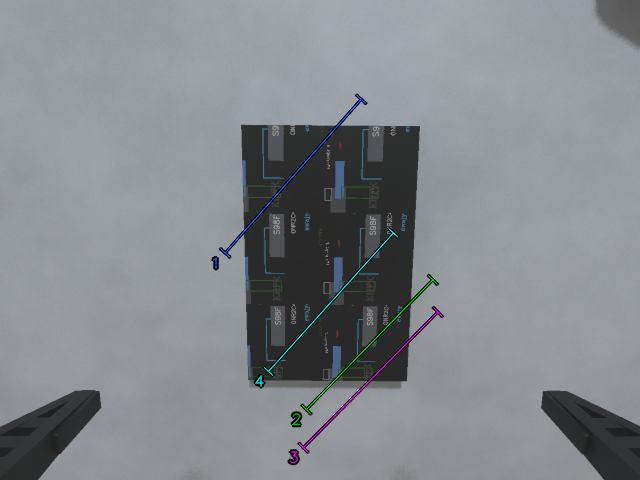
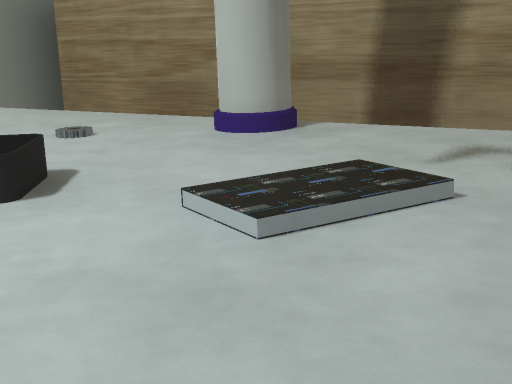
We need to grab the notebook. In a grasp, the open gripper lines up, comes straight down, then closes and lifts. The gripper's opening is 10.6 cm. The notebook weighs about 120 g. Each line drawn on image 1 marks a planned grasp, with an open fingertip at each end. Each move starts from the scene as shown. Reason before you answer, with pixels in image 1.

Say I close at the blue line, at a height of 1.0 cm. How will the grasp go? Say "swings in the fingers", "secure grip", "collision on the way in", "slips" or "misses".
Open fingertips: (225, 252) and (361, 99)
Way in: clear.
The fingers overlap it by 0.2 cm from their tips.
They meet a corner or a slope.
That's too steep for friction to hold.
Answer: slips

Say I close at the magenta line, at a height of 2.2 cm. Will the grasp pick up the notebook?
Open fingertips: (303, 447) and (437, 312)
Way in: clear.
Between the pads: nothing. They close 1.0 cm short of it.
Answer: No.
